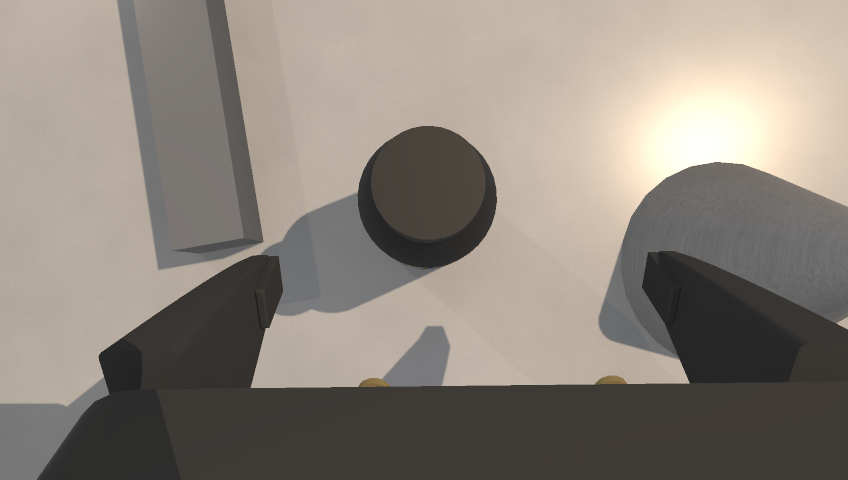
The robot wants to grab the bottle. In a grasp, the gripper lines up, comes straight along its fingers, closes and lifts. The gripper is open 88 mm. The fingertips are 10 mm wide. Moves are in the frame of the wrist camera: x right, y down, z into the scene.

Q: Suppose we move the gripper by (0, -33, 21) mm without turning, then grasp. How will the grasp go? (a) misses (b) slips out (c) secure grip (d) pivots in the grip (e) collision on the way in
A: c
